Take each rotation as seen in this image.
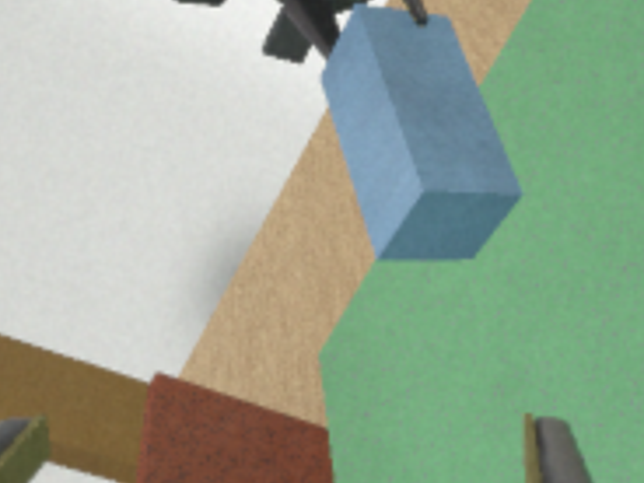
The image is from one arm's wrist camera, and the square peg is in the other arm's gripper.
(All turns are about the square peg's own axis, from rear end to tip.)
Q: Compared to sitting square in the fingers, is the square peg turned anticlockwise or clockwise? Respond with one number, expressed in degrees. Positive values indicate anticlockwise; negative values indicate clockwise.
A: 8
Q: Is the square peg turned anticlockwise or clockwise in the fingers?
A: anticlockwise
